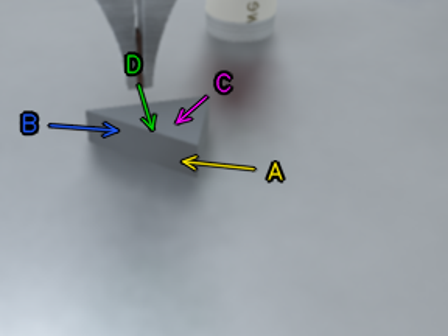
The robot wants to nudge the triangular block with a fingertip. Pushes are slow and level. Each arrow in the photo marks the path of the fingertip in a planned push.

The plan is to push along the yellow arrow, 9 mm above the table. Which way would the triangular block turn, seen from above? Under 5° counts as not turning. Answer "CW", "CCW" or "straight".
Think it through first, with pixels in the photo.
The push goes from [254, 169] to [183, 161].
In the photo, it goes mostly left.
The center of mass is at [164, 132].
The push's line passes below the center of mass.
Pushing left, below the center of mass, turns it clockwise.
Answer: CW
